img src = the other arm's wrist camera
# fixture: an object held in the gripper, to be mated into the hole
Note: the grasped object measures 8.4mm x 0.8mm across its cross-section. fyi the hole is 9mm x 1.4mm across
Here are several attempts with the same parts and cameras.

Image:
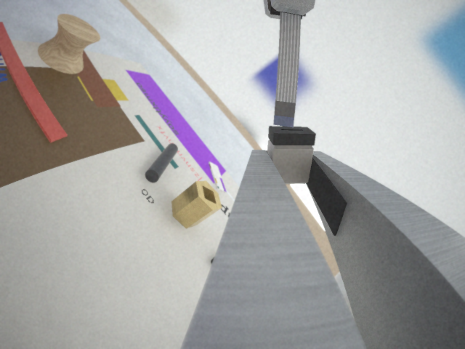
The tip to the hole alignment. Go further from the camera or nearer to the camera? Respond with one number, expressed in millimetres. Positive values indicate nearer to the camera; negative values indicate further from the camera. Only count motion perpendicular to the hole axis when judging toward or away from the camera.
-1.2
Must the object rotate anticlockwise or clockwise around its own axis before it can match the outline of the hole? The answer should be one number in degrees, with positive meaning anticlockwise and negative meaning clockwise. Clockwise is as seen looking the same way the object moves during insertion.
26
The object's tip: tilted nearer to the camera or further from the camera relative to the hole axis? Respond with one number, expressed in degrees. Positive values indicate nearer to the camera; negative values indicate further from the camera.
6
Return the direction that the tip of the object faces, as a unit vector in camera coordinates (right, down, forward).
[-0.05, 0.92, 0.38]

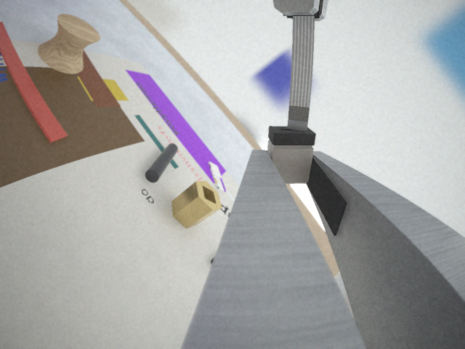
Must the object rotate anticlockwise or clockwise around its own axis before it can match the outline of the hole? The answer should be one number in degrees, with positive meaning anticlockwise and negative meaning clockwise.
18
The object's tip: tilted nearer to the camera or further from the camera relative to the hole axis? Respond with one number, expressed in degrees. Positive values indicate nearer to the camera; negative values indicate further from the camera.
0
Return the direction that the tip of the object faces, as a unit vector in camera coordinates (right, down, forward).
[0.00, 0.88, 0.47]
